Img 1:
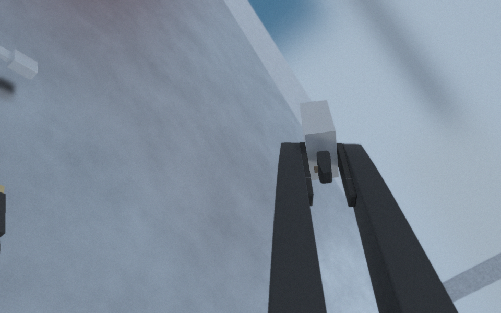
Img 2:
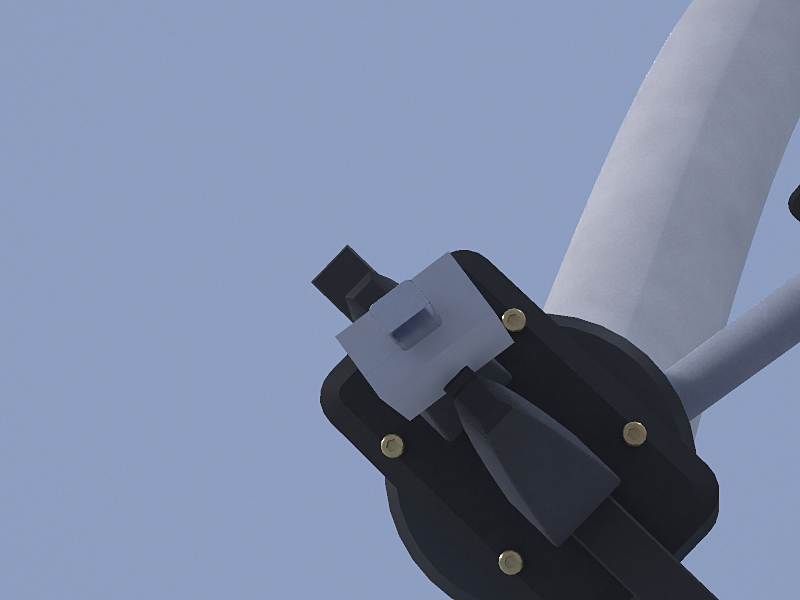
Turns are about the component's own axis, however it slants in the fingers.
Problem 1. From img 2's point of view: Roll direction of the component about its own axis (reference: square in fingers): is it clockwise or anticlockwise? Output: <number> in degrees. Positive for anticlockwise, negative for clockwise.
-9
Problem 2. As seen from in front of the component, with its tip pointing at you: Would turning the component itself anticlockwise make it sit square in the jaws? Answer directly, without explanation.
Yes
